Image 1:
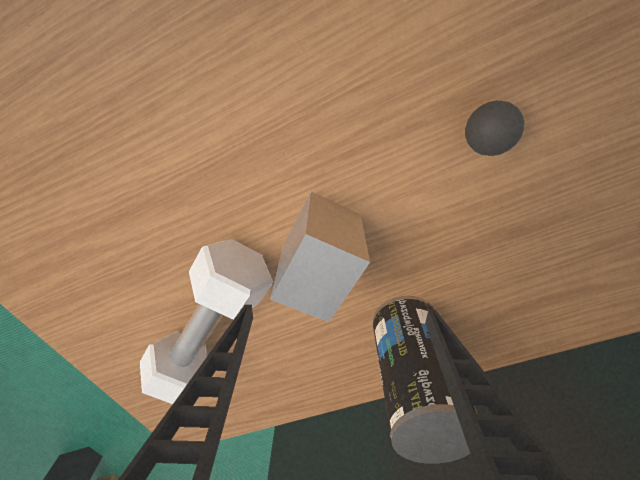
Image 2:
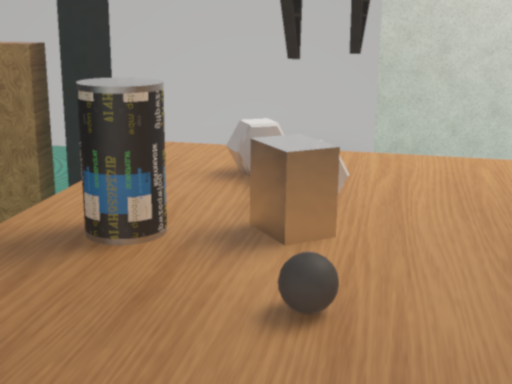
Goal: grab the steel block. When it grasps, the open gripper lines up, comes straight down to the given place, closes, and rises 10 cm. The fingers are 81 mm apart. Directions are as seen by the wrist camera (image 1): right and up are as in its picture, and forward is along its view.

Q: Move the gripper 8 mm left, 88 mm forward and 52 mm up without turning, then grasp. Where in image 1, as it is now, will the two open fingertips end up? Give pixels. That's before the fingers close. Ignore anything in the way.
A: [265, 213] and [376, 216]

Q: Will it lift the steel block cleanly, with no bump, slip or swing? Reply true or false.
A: false
